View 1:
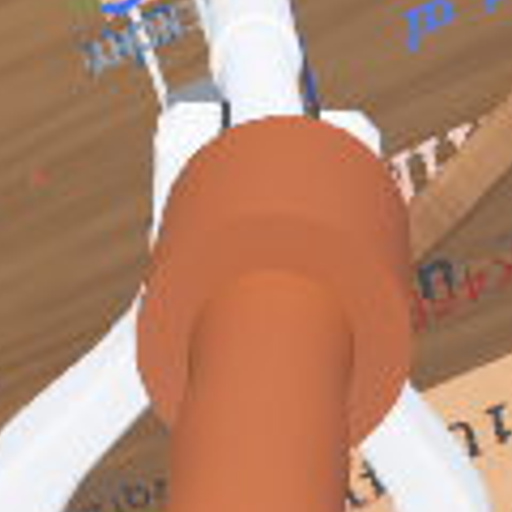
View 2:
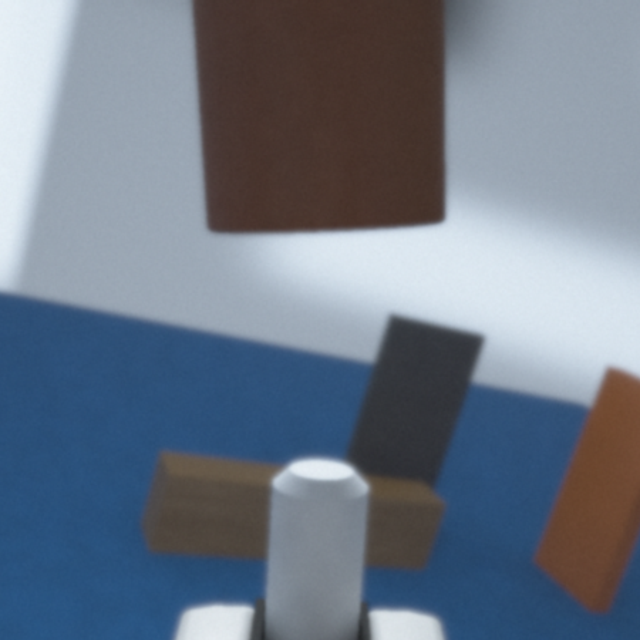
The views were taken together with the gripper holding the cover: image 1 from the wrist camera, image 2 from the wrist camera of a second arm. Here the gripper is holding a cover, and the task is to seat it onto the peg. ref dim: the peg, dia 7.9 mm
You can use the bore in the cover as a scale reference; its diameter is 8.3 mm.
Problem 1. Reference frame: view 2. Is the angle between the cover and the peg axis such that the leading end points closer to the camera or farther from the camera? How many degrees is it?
Farther, 4°
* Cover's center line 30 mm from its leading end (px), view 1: (262, 437)
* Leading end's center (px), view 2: (326, 226)
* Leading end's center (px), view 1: (283, 241)
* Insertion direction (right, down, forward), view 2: [-0.06, 0.99, 0.13]
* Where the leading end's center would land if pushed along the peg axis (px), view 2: (312, 456)
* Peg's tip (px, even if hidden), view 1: (276, 200)
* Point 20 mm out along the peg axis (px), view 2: (337, 224)
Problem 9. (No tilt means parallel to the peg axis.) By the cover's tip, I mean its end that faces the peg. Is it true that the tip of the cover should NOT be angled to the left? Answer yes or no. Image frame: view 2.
no
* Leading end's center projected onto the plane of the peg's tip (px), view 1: (271, 157)
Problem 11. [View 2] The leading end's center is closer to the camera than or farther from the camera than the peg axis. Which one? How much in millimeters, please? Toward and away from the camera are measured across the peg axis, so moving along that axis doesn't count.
Farther, 3.7 mm
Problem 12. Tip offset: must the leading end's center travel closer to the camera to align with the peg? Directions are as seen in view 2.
Yes
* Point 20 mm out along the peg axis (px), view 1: (289, 287)
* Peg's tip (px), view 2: (321, 469)
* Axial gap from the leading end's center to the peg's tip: 19.8 mm
